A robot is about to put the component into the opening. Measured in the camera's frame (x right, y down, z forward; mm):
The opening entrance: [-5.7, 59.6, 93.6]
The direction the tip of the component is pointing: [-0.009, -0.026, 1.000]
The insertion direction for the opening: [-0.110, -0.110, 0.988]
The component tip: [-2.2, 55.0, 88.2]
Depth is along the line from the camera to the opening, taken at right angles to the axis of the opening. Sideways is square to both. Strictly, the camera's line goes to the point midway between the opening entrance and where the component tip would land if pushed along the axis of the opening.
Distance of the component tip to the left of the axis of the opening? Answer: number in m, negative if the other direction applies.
-0.0033

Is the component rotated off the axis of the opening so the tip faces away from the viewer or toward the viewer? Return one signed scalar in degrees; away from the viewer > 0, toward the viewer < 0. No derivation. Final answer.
5

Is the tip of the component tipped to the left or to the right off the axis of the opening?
right

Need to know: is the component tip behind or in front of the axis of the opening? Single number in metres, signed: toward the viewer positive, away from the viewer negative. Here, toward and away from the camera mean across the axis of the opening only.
0.0049
